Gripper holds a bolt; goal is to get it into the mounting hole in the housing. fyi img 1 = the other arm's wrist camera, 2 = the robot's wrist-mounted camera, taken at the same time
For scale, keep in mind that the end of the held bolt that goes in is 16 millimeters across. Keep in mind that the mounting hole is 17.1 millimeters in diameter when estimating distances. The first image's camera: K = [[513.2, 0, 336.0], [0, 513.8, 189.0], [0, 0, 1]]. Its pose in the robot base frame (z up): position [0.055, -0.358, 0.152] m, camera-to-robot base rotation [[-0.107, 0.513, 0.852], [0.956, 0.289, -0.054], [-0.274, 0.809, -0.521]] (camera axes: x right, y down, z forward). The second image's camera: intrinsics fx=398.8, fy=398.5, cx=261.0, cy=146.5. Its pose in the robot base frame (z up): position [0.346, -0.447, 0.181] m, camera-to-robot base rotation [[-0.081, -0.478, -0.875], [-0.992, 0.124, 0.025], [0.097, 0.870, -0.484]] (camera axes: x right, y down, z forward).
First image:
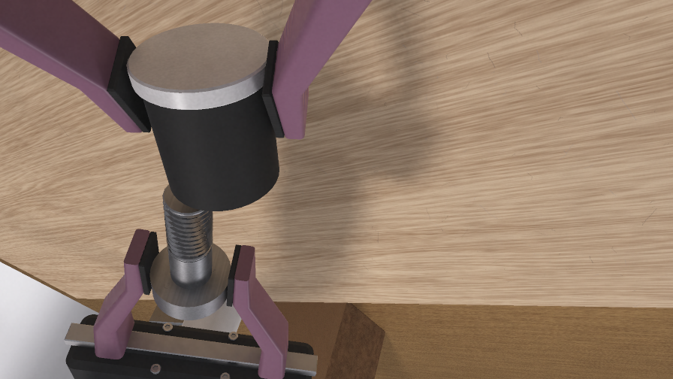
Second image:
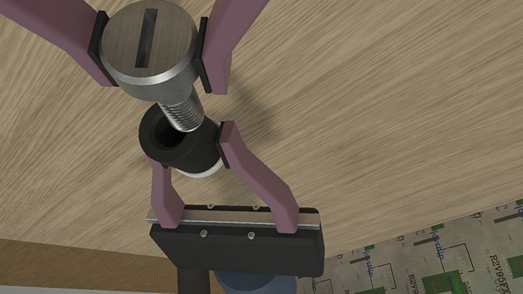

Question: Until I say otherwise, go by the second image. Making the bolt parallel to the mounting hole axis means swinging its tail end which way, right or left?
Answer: Left

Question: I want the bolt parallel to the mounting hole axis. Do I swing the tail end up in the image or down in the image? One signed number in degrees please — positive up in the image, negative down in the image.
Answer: -6

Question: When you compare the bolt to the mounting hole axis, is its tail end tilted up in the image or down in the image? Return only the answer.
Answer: Up

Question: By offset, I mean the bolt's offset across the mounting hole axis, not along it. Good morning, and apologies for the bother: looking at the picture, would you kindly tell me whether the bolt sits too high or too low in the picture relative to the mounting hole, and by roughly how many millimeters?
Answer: Too high, by 2 mm

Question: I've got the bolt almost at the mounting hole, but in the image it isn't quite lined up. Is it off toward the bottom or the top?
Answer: top
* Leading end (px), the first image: [187, 194]
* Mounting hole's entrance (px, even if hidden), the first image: [225, 174]
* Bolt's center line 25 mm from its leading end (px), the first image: [189, 239]
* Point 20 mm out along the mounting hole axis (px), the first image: [234, 221]
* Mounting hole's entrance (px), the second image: [168, 129]
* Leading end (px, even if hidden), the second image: [187, 116]
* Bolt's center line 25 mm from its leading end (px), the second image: [173, 90]
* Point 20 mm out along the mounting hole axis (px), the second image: [147, 117]
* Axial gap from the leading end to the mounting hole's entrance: 12 mm
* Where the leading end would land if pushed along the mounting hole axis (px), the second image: [197, 123]
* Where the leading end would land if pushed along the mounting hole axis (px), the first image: [180, 166]

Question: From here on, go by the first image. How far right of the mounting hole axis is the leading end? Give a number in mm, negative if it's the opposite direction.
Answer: -12

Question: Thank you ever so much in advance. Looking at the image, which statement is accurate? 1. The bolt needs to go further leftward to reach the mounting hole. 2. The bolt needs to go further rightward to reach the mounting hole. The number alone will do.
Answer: 2
